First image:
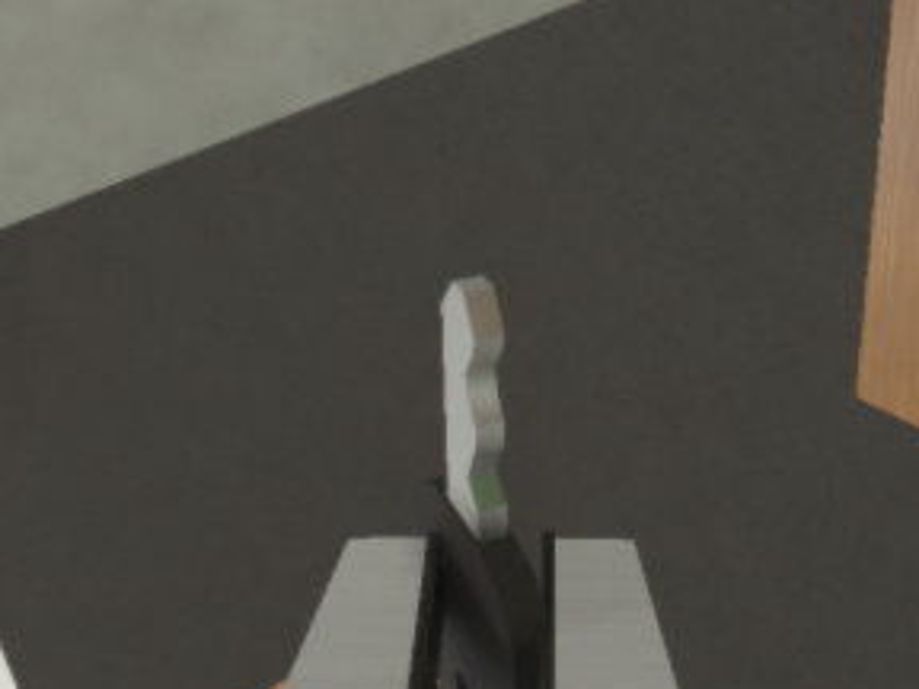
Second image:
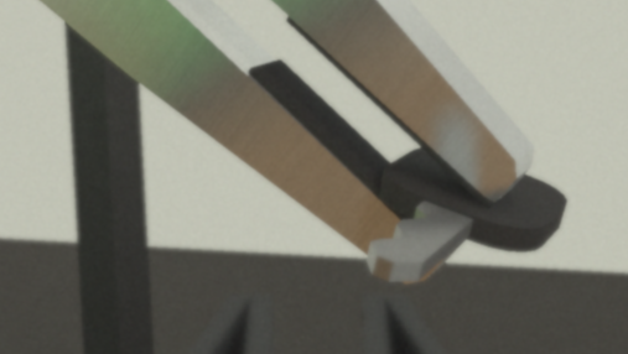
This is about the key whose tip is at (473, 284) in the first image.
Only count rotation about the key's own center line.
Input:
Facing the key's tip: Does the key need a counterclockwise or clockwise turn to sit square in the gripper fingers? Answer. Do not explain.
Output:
clockwise
